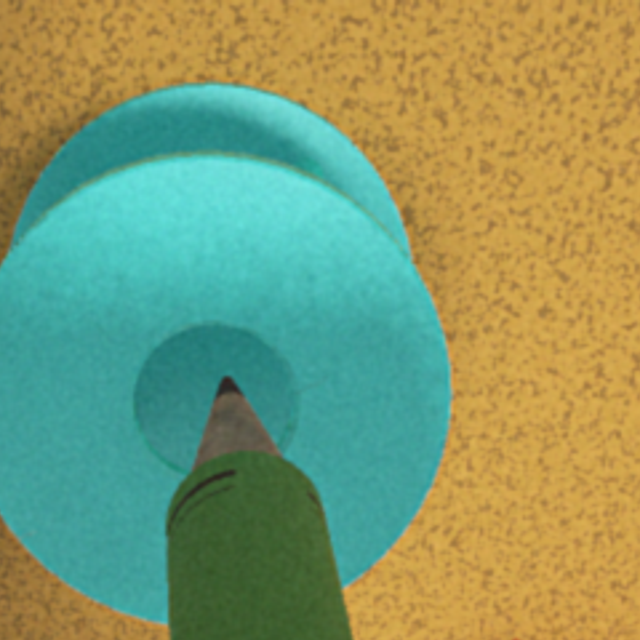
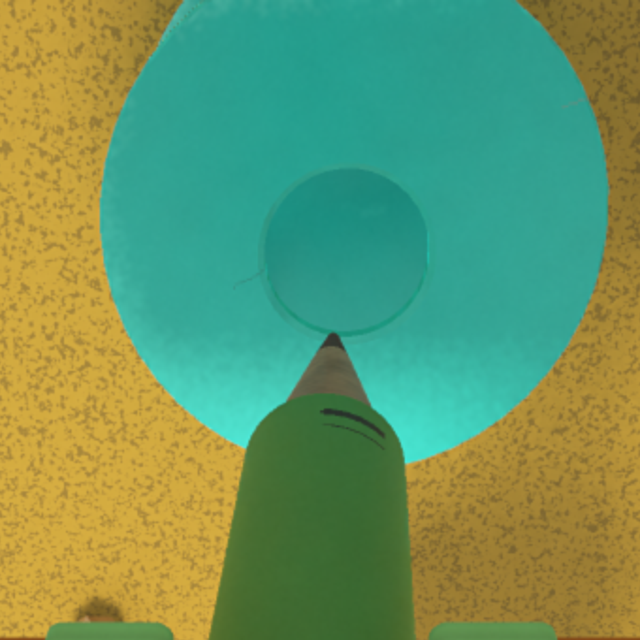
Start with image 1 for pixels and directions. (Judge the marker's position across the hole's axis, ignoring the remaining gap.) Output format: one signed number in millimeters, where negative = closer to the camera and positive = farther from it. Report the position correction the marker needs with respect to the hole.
8

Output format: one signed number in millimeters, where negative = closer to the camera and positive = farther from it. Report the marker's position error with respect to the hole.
-8

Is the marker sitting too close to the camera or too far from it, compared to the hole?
Too close

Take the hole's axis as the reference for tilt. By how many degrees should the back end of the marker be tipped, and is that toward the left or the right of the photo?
2.7°, toward the left.

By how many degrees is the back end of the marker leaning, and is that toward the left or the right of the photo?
2.7°, toward the right.

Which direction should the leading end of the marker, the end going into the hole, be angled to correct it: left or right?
right

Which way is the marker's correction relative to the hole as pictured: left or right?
Left
